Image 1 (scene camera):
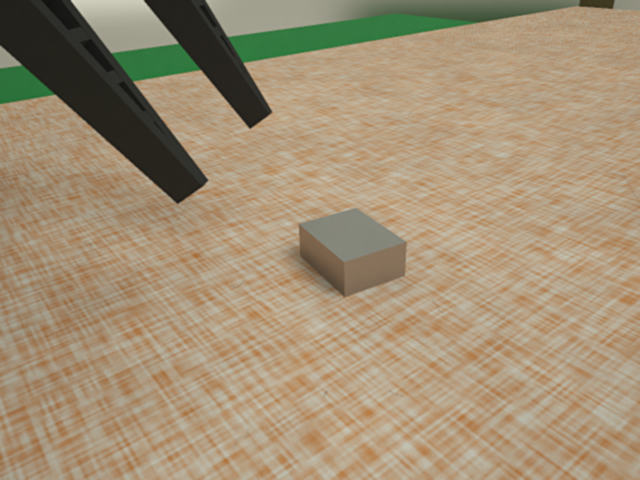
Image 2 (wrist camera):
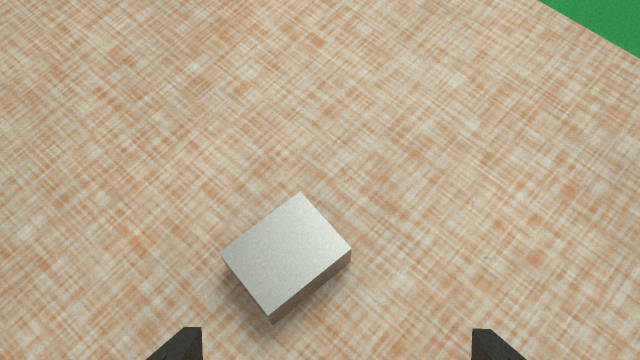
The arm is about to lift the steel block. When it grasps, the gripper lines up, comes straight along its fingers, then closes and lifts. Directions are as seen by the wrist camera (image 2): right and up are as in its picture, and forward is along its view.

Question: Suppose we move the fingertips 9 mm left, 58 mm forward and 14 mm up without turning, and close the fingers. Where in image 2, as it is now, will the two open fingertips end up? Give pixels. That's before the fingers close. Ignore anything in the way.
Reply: (210, 257) and (399, 257)

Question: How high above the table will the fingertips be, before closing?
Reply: 7 mm

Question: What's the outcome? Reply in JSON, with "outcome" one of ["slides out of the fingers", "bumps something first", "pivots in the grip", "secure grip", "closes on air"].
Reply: {"outcome": "secure grip"}

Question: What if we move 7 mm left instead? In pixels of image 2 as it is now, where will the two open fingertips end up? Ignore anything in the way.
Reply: (174, 347) and (443, 349)

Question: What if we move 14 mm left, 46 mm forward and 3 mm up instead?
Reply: (189, 297) and (390, 297)
